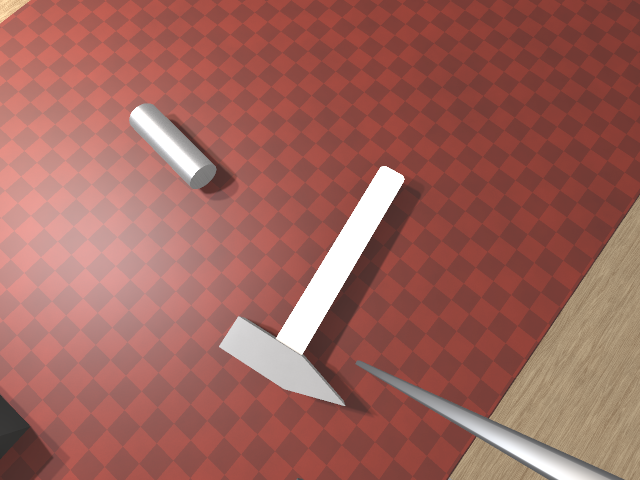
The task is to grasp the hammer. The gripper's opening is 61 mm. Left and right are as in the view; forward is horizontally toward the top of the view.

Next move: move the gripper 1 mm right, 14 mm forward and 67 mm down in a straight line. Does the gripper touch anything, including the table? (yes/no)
no
